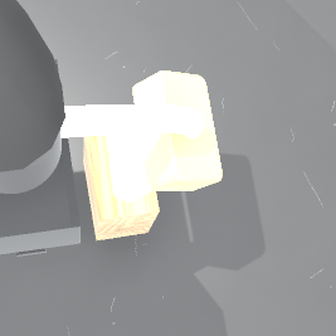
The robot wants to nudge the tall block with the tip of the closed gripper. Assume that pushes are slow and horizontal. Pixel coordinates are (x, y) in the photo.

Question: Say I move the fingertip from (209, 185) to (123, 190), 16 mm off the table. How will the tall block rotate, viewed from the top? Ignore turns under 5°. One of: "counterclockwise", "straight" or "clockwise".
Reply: straight
